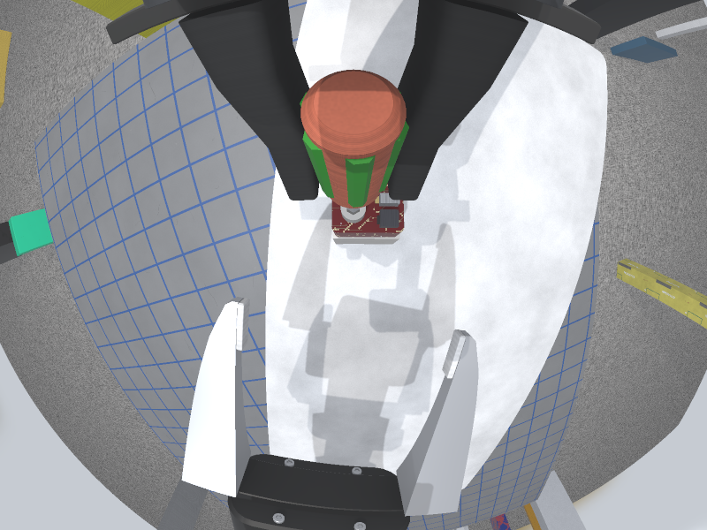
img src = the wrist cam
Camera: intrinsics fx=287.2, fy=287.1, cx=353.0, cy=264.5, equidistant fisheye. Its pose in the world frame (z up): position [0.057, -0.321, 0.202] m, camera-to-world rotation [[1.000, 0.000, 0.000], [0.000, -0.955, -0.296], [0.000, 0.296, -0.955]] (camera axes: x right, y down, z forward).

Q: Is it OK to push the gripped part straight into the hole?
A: Yes. It's lined up and straight, so push it straight in.
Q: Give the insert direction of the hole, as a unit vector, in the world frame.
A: [0.00, -0.31, -0.95]
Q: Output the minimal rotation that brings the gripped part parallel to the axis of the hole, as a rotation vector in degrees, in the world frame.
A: [0, 0, 0]
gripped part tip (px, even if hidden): (353, 206)
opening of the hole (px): (353, 207)
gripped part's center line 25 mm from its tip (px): (353, 192)
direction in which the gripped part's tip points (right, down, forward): [0.00, 0.02, 1.00]
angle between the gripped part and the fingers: 25°
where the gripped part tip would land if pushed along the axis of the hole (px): (353, 208)
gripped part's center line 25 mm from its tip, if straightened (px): (353, 192)
